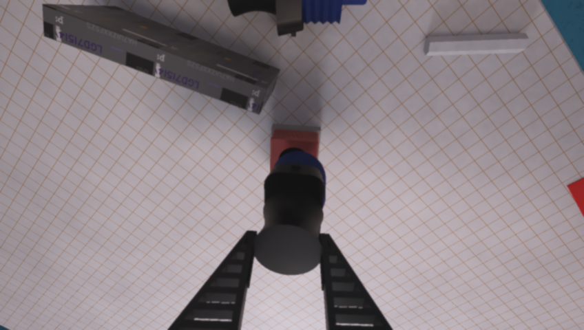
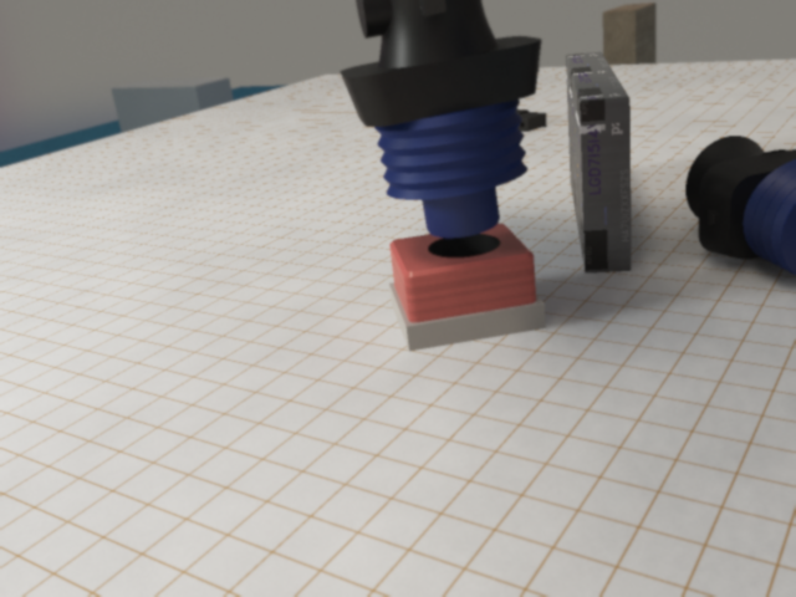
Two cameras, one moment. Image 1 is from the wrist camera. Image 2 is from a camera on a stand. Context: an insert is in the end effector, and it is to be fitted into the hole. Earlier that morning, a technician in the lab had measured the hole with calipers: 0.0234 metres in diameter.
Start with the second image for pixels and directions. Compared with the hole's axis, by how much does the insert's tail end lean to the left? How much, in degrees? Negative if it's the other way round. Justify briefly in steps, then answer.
Leading end at (463, 225)
50 mm back along its center line: (438, 61)
If it were straight, that would be at (448, 60)
The difference has a component of 10.2 px to the left
At about 3.49 px/mm, that's 10.2 / 3.49 = 2.9 mm
Its tail end leans asin(2.9 / 50) = 3° that way, so its leading end points to the right
Answer: 3
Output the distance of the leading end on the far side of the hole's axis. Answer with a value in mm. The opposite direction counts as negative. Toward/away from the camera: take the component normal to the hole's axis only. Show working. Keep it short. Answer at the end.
The second image: leading end at (463, 225), hole at (464, 245)
The first image: leading end at (300, 168), hole at (293, 161)
Let g be the gap along the axis, d the offset away from the second image's camera, and s the offset to the right in the second image
s ≈ 0.4 mm
In the second image it looks 6.0 mm out along the axis: 0.94 g + 0.33 d = 6.0
In the first image it looks 5.5 mm across the axis (right is positive): -1.0 d + 0.09 s = 5.5
Solving: g = 8.3 mm, d = -5.5 mm
Answer: -5.5
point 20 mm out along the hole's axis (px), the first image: (291, 174)
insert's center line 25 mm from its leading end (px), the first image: (297, 187)
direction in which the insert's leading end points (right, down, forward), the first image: [0.09, -0.50, 0.86]
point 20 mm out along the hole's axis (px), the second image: (458, 184)
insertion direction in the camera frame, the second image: [0.11, 0.92, 0.38]
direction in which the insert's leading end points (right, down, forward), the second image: [0.17, 0.92, 0.36]
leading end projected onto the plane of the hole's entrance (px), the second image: (465, 250)
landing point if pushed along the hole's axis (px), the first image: (301, 162)
